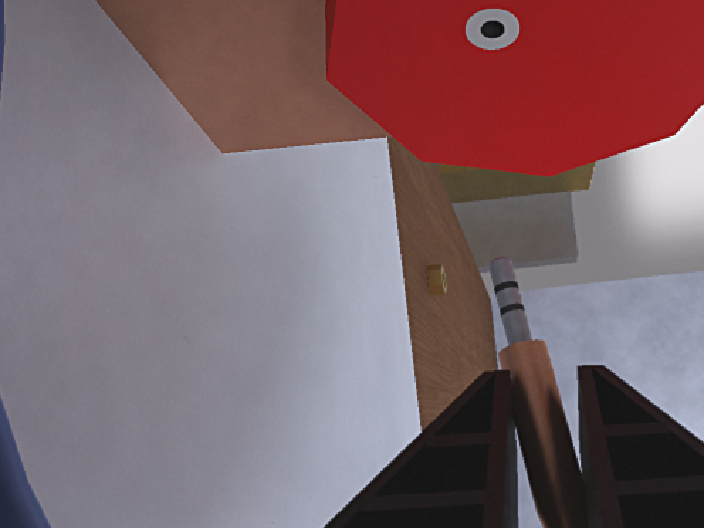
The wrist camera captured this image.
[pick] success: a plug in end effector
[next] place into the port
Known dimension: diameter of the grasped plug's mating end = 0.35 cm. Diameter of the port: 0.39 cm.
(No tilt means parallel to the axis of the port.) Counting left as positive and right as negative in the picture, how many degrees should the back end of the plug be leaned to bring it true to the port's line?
8°

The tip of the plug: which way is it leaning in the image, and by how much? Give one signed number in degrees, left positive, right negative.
8°

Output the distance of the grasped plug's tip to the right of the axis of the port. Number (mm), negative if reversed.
-2.7

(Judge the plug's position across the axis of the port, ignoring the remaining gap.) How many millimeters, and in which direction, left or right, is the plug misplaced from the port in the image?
2.7 mm, left

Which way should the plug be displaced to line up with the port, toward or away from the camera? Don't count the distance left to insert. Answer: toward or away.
toward

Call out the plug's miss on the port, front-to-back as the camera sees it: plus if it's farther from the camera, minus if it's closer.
+3.1 mm

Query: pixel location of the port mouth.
[492, 29]

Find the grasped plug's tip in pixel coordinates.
[499, 260]

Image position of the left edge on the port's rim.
[480, 30]

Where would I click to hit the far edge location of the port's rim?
[493, 38]

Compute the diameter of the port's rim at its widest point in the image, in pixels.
24 px

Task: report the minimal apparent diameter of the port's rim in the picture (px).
18 px

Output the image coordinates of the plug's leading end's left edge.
[491, 262]

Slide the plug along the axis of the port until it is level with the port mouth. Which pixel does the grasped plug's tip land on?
[477, 44]

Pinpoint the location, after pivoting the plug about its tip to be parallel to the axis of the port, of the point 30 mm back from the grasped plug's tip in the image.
[520, 466]
